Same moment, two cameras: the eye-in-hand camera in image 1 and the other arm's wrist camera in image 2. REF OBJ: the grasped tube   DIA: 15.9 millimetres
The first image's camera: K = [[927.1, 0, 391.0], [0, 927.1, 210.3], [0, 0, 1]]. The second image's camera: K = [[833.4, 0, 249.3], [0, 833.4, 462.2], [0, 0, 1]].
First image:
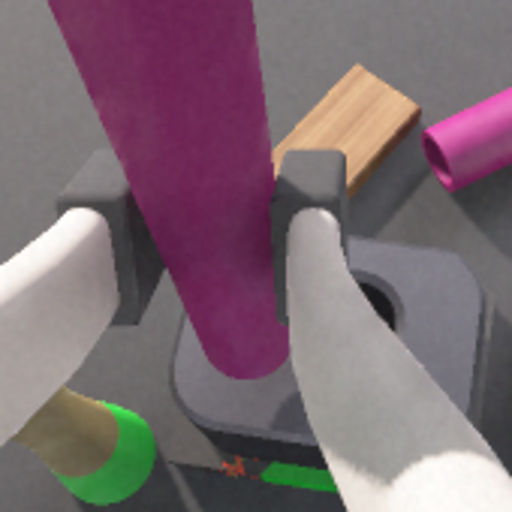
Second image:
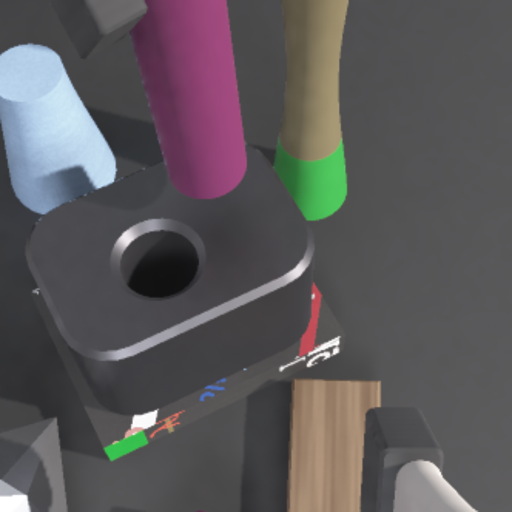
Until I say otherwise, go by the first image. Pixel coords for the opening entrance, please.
(352, 319)
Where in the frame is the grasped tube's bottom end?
(248, 334)
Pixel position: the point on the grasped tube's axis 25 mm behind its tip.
(233, 282)
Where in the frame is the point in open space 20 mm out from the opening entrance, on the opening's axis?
(347, 282)
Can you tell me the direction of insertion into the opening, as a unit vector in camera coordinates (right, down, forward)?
[0.00, 0.41, 0.91]
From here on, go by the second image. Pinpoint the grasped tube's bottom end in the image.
(206, 164)
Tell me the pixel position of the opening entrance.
(158, 258)
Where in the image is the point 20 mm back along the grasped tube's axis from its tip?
(192, 91)
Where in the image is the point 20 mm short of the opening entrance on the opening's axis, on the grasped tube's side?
(141, 195)
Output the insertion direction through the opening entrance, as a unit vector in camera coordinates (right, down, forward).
[0.05, 0.35, 0.94]
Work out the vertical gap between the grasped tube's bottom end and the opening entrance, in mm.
10.1
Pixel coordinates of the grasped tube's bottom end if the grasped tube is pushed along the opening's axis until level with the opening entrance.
(211, 197)
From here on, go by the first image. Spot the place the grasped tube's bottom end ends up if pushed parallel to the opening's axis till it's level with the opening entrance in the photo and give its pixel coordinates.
(256, 350)
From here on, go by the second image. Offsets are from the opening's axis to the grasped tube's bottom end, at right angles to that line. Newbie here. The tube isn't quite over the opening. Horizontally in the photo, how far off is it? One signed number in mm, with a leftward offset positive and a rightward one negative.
-13.2 mm
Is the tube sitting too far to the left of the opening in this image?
No
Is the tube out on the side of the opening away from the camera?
Yes
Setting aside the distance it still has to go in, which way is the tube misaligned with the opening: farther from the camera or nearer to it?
Farther
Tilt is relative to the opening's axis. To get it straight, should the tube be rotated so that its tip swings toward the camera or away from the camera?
Toward the camera
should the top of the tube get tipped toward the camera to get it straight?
no
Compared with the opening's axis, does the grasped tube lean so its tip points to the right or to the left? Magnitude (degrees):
2° right
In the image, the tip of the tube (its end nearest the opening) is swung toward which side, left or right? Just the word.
right
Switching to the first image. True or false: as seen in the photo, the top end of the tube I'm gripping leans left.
False
